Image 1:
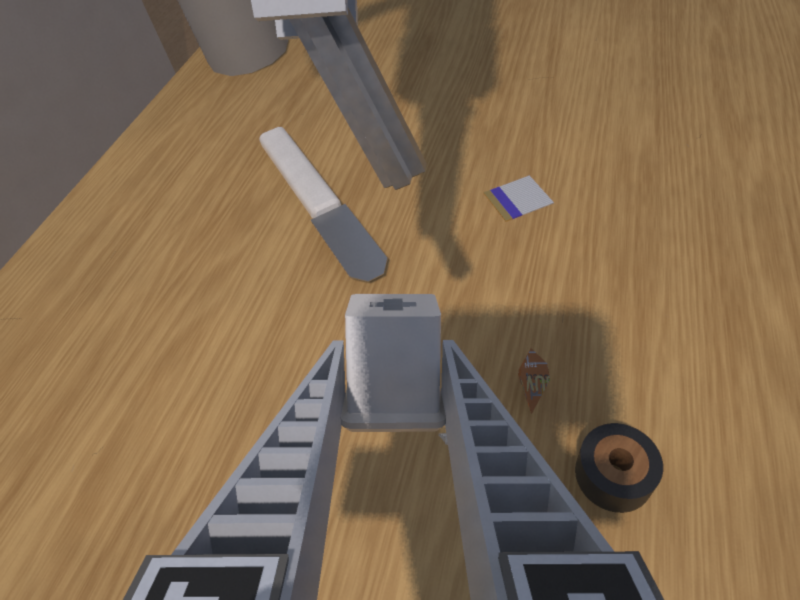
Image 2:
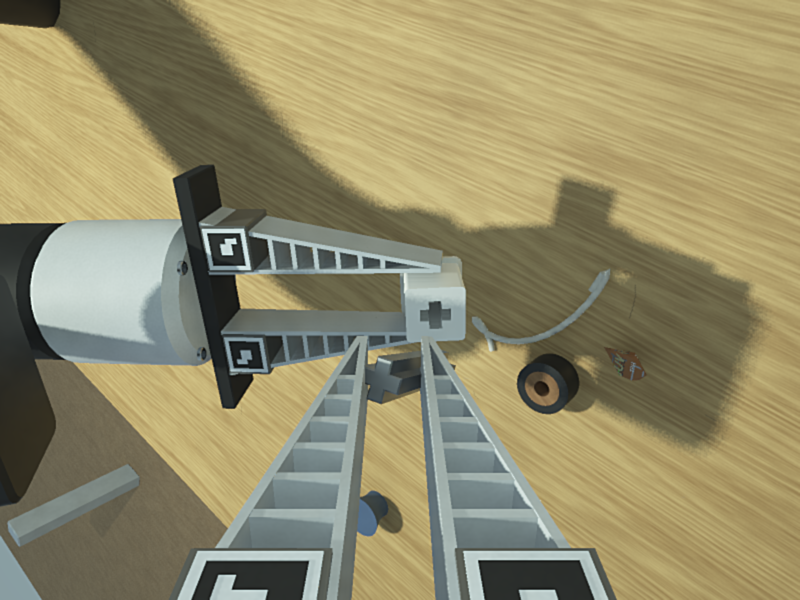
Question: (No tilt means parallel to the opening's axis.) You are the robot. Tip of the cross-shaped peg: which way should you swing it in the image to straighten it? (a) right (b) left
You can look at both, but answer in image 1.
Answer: b
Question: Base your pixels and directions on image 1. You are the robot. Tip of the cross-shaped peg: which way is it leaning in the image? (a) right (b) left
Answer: a
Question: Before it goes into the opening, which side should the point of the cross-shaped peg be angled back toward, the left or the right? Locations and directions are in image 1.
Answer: It should be angled back toward the left.
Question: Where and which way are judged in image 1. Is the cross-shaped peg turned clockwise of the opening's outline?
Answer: Yes.
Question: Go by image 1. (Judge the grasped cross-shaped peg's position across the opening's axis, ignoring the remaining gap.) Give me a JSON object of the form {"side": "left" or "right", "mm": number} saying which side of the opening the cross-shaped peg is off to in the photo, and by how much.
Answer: {"side": "right", "mm": 3}
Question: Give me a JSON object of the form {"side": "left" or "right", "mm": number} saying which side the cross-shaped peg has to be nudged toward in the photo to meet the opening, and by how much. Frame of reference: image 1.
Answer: {"side": "left", "mm": 3}
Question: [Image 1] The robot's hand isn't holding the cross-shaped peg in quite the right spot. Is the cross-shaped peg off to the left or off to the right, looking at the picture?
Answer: It's off to the right.
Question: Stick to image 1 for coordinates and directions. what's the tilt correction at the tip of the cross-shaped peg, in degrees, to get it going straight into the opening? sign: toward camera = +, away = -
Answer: +21.3°
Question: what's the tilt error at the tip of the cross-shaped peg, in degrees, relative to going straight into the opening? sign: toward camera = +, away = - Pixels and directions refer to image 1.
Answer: -21.3°
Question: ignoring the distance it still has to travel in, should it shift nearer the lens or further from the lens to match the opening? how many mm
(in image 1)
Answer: further from the lens, 1 mm
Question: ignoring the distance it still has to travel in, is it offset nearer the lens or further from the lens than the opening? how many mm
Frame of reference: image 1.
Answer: nearer the lens, 1 mm
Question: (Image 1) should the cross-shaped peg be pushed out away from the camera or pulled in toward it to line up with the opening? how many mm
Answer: pushed out away from the camera, 1 mm
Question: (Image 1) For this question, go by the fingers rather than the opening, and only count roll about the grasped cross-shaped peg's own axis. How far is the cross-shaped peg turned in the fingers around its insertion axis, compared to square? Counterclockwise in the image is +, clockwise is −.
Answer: -15.9°
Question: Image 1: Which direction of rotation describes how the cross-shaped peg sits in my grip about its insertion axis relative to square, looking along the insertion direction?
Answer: Clockwise
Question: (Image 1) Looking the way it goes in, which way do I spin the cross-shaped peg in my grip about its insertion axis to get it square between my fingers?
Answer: Counterclockwise
